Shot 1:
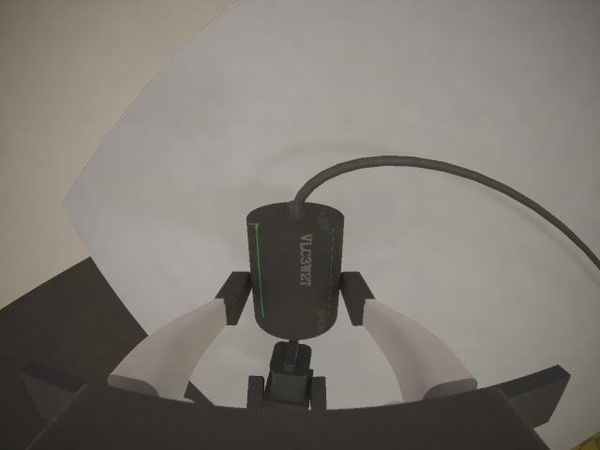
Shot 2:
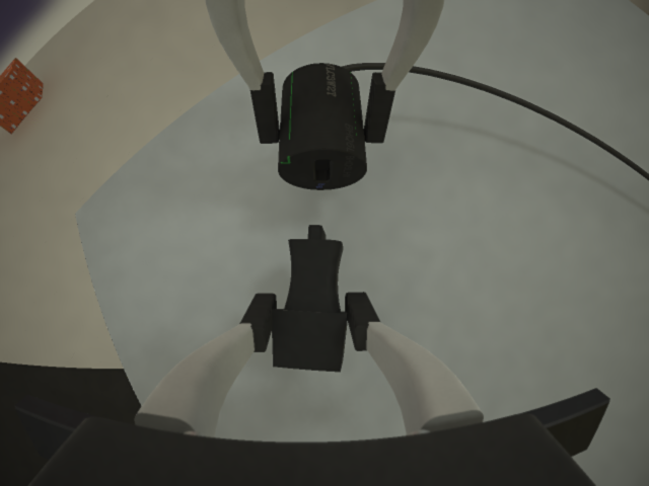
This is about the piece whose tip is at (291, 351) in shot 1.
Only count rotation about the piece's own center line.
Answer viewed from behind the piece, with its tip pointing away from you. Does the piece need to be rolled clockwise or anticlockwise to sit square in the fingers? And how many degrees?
Clockwise, 7 degrees
